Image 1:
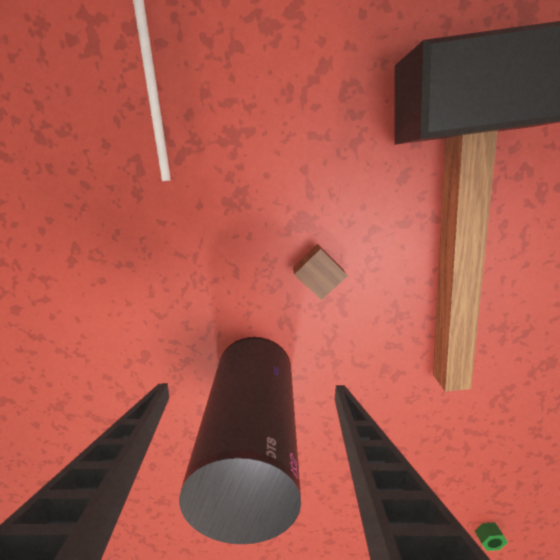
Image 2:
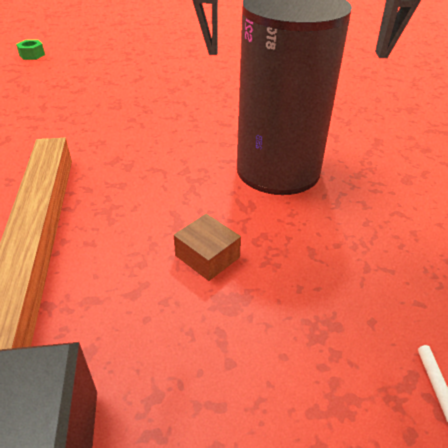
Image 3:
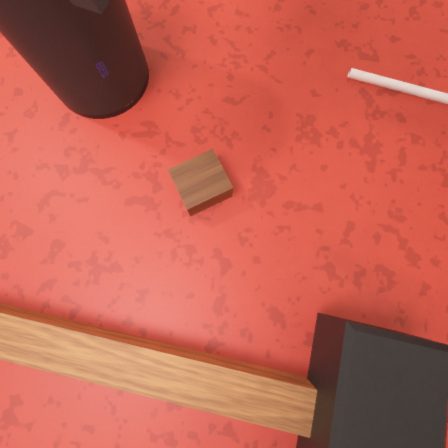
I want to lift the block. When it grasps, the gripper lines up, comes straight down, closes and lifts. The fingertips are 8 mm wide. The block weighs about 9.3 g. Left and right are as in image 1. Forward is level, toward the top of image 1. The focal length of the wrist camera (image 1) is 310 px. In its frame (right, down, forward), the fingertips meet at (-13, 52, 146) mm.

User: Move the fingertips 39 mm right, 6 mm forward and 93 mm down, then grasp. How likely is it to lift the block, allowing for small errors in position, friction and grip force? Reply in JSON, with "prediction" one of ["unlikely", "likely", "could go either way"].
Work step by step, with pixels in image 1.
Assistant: Open fingertips: (261, 300) and (365, 301)
Their height above the table: 26 mm
Way in: clear.
Between the pads: nothing. They close 8 mm short of it.
Answer: {"prediction": "unlikely"}

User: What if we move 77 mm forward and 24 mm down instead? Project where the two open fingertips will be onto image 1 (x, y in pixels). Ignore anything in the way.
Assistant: (166, 217) and (335, 220)

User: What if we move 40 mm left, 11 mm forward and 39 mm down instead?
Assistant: (118, 329) and (254, 331)

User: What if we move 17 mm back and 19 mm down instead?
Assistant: (183, 394) and (326, 395)

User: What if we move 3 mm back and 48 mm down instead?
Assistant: (194, 342) and (321, 344)
